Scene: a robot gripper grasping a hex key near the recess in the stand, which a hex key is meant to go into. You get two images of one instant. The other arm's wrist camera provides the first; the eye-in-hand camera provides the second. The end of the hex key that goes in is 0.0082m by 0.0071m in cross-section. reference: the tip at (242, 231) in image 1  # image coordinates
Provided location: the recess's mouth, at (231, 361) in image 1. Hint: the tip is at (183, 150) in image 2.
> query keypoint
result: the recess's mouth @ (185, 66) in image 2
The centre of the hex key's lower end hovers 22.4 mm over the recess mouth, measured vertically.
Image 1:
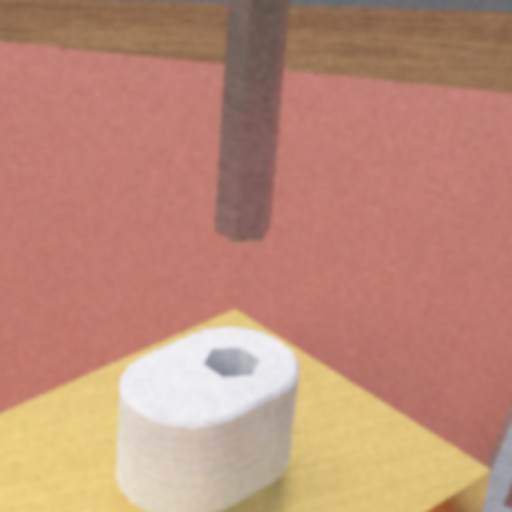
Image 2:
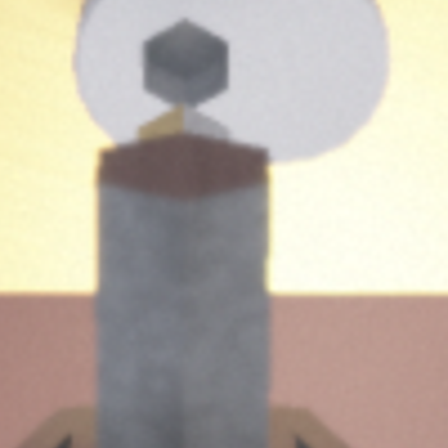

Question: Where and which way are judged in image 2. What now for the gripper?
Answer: It's lined up and straight, so guide it straight in.
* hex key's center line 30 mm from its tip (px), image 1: (256, 34)
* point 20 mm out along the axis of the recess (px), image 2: (184, 139)
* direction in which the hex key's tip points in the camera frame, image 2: [0.00, -0.32, 0.95]
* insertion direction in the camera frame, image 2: [0.01, -0.31, 0.95]
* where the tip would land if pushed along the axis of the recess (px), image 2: (184, 67)
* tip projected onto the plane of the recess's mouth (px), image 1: (231, 361)
